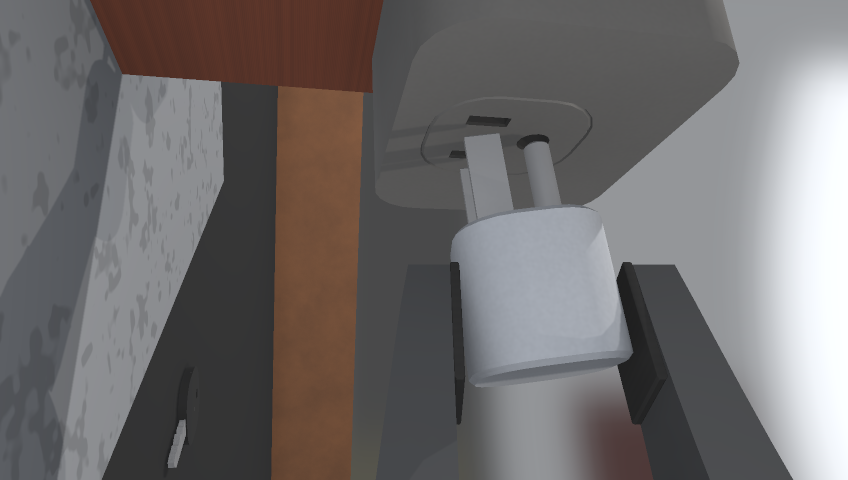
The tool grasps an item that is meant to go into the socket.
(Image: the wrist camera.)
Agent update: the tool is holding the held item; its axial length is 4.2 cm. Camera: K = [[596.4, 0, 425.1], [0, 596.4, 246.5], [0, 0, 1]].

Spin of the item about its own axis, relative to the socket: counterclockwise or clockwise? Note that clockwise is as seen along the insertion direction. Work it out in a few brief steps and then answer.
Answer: Across its tip, its midline runs from (461, 154) to (547, 144)
Matched to the socket, that would run from (463, 149) to (544, 148)
So it's rolled about 12° counterclockwise
Answer: counterclockwise
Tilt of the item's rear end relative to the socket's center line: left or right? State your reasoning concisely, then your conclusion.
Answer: Tip at (504, 149)
30 mm back along its center line: (534, 303)
If it were straight, that would be at (521, 304)
The difference has a component of 12.9 px right
At about 5.87 px/mm, that's 12.9 / 5.87 = 2.2 mm
Its rear end leans asin(2.2 / 30) = 4° that way, so its tip points left
Answer: right
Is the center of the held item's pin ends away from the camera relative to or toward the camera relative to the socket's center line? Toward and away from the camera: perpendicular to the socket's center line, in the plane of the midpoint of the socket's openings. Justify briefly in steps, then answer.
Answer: Tip at (504, 149), socket at (504, 140)
Gap along the axis ≈ 2.3 mm
Pushed straight in, it lands at (503, 138)
Its miss has a component of 2.3 px toward the camera
Scale that way ≈ 2.56 px/mm
Offset = 2.3 / 2.56 = 0.9 mm
Answer: toward
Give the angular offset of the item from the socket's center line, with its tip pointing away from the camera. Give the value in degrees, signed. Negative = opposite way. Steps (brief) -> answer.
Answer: Tip at (504, 149)
30 mm back along its center line: (534, 303)
If it were straight, that would be at (521, 304)
The difference has a component of 1.0 px away from the camera
At about 1.33 px/mm, that's 1.0 / 1.33 = 0.8 mm
Its rear end leans asin(0.8 / 30) = 2° that way, so its tip points toward the camera
Answer: -2
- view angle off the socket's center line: 61°
